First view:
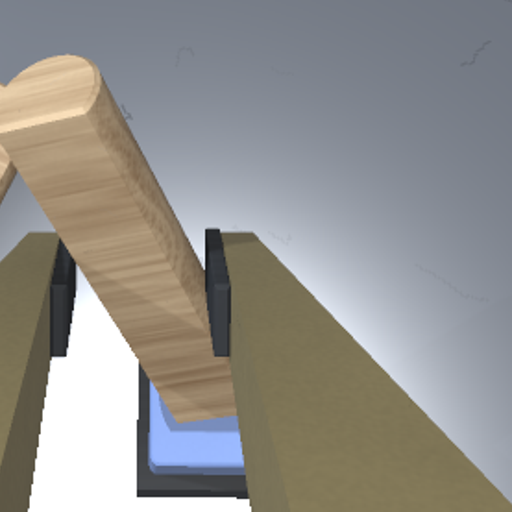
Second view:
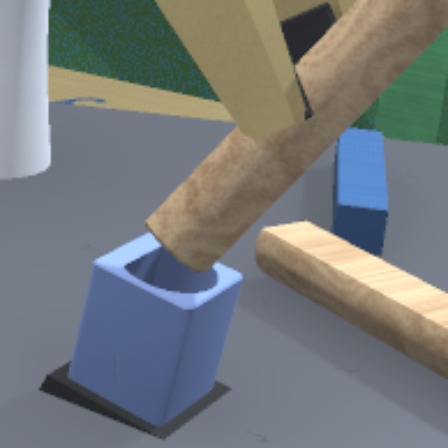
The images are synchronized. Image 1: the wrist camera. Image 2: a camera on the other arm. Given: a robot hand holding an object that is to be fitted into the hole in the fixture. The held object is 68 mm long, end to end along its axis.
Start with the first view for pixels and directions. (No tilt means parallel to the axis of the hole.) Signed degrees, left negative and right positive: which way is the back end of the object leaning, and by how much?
-21°
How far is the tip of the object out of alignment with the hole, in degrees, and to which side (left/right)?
21 degrees, right
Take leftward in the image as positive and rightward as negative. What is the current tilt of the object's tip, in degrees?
-21°
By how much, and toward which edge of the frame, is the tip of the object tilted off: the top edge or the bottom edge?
22° toward the bottom edge
